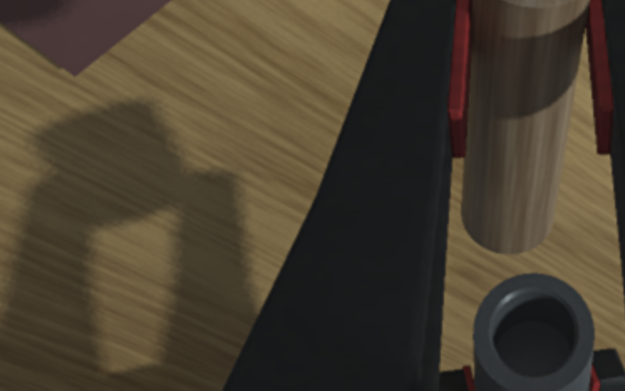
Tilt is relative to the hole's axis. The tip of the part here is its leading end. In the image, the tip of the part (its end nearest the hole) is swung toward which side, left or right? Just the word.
left
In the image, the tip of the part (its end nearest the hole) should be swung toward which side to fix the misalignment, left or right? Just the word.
right
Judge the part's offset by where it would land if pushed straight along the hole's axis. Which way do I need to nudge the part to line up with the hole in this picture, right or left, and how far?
Right, 3.6 mm
